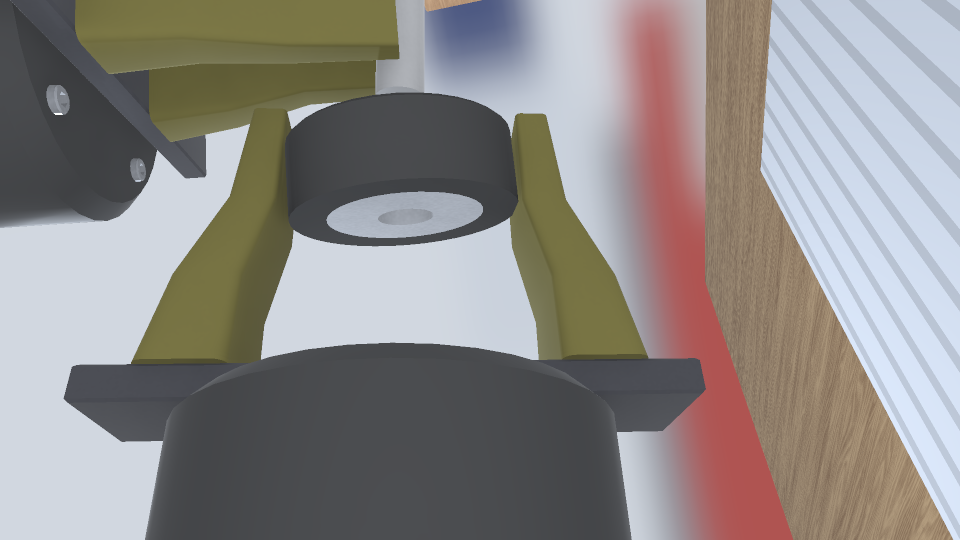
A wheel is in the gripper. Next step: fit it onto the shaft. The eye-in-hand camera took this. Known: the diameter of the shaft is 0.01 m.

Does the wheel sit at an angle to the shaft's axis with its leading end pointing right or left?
Left
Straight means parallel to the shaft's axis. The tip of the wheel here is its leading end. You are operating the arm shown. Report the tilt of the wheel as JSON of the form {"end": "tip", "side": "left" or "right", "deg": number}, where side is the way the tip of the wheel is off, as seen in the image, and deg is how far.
{"end": "tip", "side": "left", "deg": 5.0}
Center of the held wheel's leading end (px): (399, 141)
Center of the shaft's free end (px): (399, 97)
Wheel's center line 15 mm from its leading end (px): (405, 213)
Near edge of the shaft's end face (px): (400, 86)
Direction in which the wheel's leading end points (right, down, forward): [-0.10, -0.97, 0.20]
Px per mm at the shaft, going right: 4.9
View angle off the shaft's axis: 64.0°
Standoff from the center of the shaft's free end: 9.5 mm
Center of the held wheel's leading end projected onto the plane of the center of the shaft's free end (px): (399, 98)
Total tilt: 5.0°
